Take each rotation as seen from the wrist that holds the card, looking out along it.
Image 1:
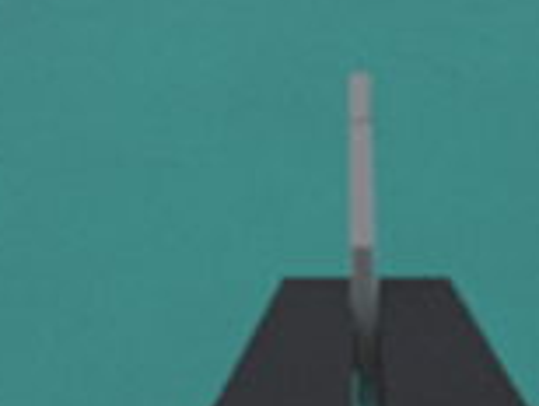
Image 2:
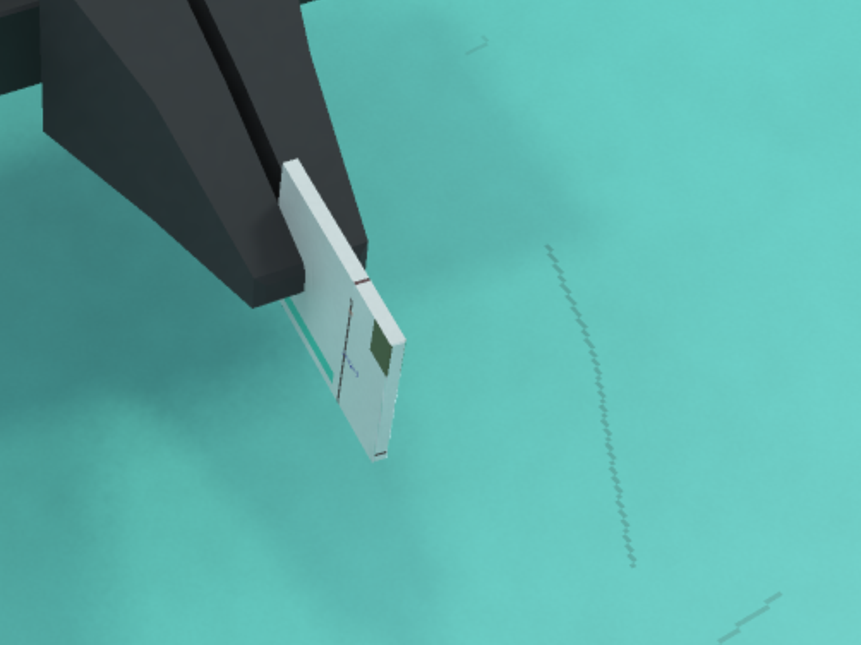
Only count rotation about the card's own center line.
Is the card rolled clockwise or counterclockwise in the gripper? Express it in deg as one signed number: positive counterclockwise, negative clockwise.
2
